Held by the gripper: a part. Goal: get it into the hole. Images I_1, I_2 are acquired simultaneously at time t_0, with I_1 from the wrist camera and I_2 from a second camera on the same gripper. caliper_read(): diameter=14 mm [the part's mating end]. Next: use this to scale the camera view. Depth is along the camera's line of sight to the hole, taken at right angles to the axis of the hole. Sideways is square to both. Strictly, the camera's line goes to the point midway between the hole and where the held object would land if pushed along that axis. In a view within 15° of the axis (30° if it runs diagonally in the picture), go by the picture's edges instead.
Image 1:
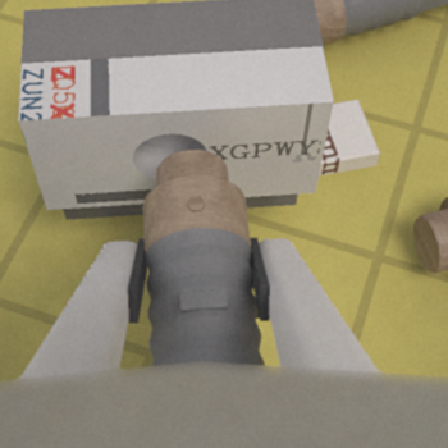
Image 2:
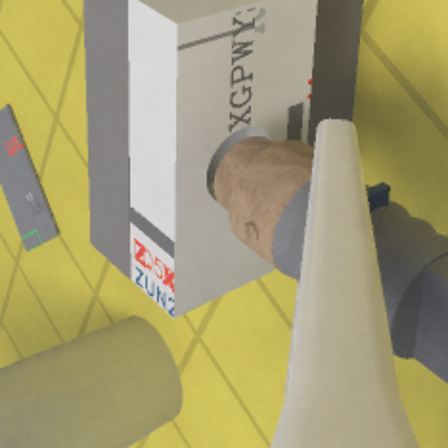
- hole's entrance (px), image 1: x=170, y=157
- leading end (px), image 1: x=191, y=170
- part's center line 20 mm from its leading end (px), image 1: x=198, y=261
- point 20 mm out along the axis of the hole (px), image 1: x=175, y=242
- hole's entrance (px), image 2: x=240, y=165
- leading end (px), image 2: x=244, y=171
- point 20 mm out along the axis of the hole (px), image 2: x=314, y=217
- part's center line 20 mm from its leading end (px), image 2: x=322, y=226
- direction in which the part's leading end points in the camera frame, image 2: [-0.67, -0.37, 0.65]
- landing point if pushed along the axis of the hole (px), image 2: x=220, y=154
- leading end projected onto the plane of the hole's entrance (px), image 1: x=189, y=142
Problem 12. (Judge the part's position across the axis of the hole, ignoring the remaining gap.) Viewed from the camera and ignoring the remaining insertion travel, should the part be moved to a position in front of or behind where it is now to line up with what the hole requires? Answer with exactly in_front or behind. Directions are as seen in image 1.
behind
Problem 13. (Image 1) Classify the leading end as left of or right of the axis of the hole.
right
